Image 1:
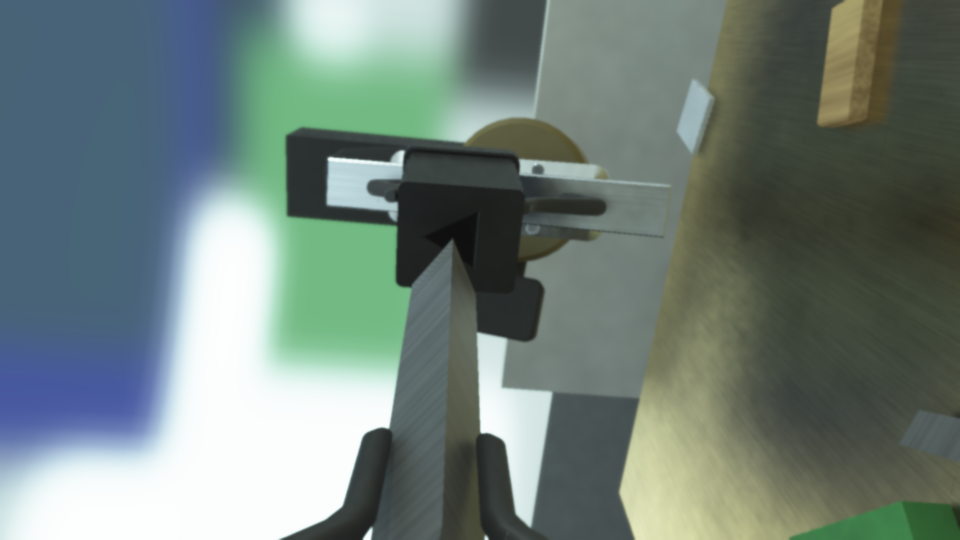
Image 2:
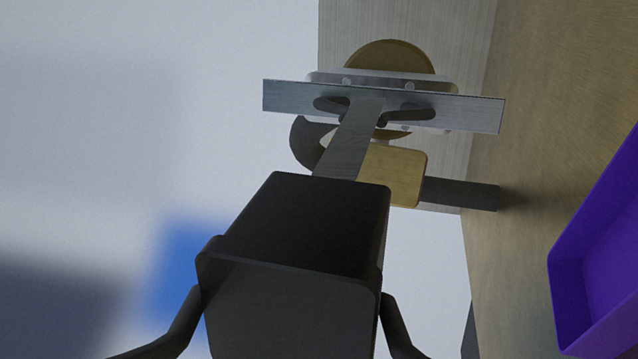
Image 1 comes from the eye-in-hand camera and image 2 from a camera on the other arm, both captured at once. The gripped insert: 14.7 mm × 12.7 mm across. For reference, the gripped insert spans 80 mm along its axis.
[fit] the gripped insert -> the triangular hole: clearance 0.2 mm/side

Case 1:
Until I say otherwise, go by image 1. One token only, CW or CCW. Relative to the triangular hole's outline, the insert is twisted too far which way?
CCW

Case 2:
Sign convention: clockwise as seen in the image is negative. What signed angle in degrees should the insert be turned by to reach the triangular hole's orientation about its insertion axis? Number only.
-25

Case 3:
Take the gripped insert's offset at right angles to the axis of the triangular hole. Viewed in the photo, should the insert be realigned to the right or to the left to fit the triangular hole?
Right
